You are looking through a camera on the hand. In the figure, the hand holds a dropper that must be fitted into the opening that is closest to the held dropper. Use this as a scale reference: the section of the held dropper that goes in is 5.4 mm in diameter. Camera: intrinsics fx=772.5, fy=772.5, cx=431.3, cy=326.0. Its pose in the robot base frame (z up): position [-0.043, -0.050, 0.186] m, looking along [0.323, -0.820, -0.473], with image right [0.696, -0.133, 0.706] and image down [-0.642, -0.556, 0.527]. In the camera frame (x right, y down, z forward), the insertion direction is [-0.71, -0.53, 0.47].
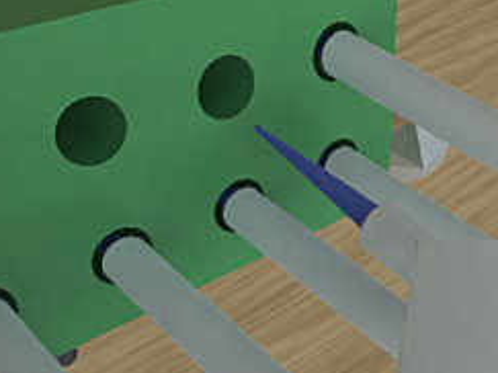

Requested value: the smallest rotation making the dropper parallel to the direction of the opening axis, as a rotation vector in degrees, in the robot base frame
[-5, 1, 0]
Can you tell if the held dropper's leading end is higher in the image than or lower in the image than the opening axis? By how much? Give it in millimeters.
lower, 3 mm
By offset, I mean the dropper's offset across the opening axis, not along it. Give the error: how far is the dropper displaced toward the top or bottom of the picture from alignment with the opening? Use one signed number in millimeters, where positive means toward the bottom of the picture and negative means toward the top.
+3 mm
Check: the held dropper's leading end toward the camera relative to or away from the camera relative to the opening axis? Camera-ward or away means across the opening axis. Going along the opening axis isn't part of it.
away
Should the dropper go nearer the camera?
Yes
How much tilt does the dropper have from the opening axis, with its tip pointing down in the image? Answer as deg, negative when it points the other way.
-3.3
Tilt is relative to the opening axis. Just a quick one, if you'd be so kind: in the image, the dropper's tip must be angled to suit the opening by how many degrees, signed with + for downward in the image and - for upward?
+3.3°
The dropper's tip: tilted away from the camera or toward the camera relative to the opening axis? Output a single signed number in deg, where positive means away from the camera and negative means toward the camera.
-3.4
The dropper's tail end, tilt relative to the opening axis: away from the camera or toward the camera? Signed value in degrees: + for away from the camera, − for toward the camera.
3.4
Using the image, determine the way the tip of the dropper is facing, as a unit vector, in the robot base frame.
[0.02, 0.08, -1.00]
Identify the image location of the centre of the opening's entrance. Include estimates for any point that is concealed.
x=226, y=87
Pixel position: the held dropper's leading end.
x=256, y=127
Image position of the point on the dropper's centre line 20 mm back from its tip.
x=322, y=179
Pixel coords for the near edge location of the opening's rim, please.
x=203, y=71
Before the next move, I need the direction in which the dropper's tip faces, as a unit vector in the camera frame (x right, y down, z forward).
[-0.70, -0.58, 0.41]
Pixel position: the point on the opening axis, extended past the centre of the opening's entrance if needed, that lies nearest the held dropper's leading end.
x=252, y=105
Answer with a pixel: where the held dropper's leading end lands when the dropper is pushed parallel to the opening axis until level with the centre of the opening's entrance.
x=230, y=110
